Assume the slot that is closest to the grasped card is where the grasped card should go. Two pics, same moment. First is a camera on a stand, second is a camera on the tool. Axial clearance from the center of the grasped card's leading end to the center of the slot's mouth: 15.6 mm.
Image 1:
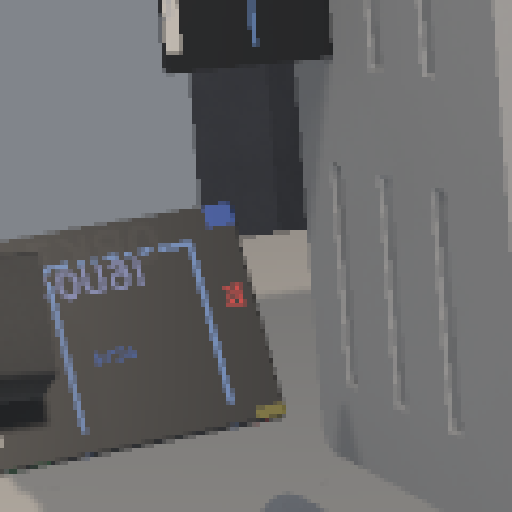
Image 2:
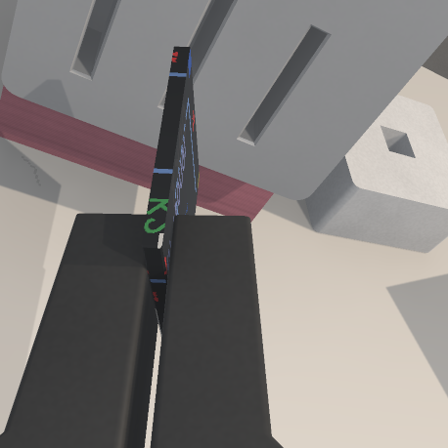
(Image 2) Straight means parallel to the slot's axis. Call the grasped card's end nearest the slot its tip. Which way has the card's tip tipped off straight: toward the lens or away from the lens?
Toward the lens, by 3°.
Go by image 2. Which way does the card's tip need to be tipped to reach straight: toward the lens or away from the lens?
Away from the lens, by 3°.
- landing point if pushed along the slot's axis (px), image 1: (391, 291)
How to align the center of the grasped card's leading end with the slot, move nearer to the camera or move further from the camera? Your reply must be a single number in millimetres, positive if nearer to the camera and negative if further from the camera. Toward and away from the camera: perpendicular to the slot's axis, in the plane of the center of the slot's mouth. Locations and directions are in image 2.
-0.3
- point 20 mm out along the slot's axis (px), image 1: (217, 316)
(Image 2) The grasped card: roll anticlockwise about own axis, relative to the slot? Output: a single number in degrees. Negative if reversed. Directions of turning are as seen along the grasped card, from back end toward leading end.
+26
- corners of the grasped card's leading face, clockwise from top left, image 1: (230, 201), (287, 413), (282, 418), (226, 208)
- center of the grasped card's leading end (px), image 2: (188, 117)
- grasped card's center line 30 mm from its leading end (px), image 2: (165, 292)
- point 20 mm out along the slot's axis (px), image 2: (186, 139)
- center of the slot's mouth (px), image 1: (392, 293)
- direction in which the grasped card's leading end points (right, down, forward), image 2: [0.04, -0.85, 0.53]
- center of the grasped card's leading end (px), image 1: (256, 308)
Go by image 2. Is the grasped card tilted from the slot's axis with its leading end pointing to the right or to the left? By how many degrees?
right, 1 degree
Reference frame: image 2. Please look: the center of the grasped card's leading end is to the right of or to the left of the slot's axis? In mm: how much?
left, 0.1 mm
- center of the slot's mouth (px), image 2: (196, 53)
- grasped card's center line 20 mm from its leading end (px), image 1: (76, 342)
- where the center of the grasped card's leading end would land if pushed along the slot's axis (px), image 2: (195, 52)
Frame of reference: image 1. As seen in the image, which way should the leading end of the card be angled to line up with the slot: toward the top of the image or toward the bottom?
bottom
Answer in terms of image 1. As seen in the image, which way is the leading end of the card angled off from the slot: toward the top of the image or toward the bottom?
top
